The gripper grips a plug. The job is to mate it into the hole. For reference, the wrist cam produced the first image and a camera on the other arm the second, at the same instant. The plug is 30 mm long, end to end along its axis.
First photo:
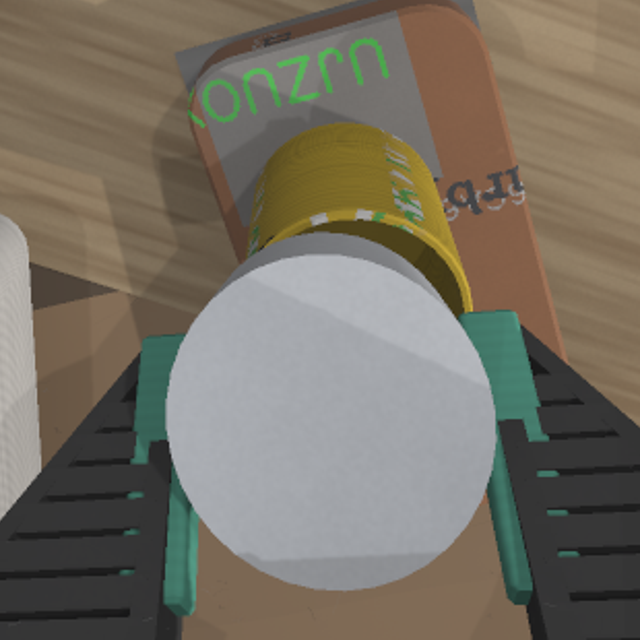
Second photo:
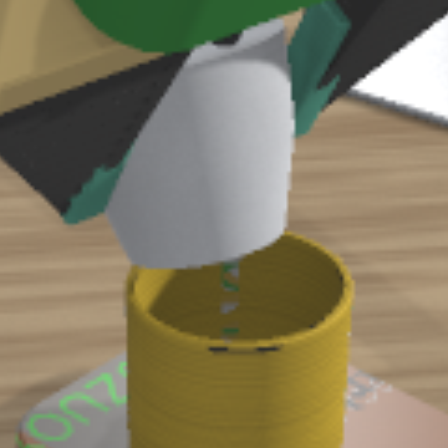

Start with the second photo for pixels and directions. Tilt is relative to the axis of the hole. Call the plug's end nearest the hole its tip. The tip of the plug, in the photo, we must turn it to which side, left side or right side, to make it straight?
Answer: left
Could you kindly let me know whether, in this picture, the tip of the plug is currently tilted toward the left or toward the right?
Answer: The tip is tilted toward the right.
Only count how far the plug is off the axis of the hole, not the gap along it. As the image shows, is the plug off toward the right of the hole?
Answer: No
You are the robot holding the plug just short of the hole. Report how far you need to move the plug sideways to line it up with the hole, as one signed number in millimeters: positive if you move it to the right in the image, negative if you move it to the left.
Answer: +5.1 mm
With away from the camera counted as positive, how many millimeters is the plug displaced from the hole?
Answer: 0.8 mm
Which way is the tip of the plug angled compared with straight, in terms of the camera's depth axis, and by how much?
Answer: Toward the camera, 15°
